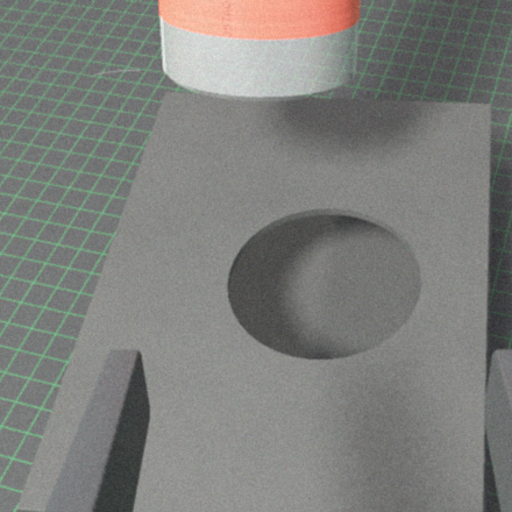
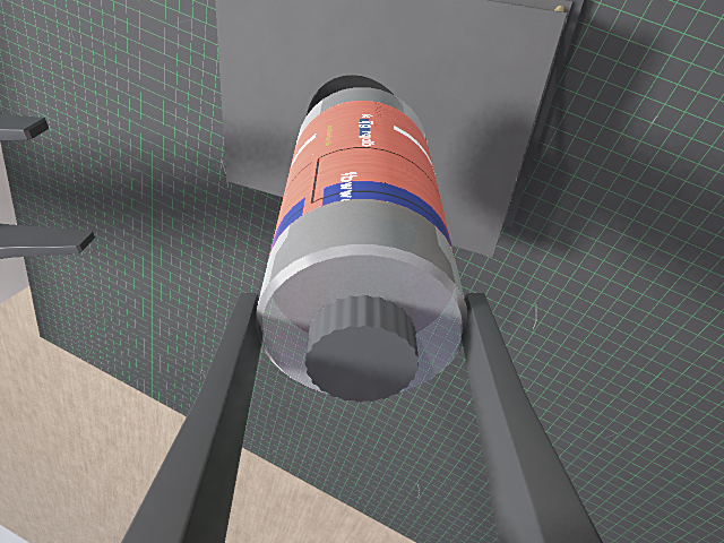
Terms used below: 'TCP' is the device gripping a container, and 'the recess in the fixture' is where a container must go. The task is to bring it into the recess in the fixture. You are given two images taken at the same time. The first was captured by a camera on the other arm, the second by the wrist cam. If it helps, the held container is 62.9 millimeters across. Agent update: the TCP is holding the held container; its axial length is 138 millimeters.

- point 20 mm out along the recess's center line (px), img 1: (320, 243)
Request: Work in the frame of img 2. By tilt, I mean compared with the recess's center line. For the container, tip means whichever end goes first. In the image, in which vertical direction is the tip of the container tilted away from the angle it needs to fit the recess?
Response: Up
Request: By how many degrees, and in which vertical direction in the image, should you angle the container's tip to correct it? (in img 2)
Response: 4.6° down
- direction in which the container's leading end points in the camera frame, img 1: [-0.03, 0.85, 0.53]
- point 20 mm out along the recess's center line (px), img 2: (344, 144)
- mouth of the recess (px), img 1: (323, 279)
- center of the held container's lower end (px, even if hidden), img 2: (361, 150)
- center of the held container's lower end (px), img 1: (260, 72)
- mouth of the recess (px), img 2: (356, 134)
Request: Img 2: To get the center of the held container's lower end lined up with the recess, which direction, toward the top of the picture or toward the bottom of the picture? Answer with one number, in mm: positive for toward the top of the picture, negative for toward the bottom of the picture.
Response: -17.7
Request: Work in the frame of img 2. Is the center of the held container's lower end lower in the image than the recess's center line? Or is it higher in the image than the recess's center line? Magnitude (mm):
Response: 17.7 mm higher
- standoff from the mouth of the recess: 70.1 mm
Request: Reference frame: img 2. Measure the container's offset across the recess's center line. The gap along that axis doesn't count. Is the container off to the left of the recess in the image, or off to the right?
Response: It's off to the right.
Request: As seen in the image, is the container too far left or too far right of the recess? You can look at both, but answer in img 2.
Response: Too far right
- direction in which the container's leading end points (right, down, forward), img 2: [0.00, -0.62, 0.79]
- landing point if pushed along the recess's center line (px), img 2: (405, 111)
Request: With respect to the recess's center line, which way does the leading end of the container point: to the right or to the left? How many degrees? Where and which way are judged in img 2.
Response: 21.4° left
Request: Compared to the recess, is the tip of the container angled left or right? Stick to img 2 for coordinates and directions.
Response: Left.
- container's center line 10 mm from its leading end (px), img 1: (260, 41)
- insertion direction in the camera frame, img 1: [0.06, 0.60, 0.80]
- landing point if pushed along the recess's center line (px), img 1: (280, 218)
